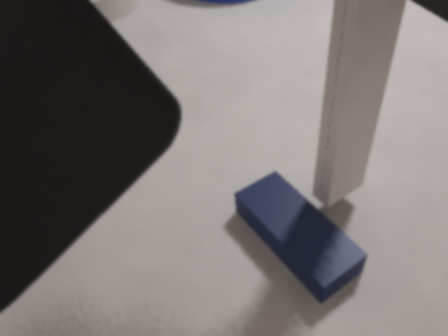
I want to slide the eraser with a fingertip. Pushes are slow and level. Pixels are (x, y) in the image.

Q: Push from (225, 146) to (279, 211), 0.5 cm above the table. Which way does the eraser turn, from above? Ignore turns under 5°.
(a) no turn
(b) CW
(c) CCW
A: a
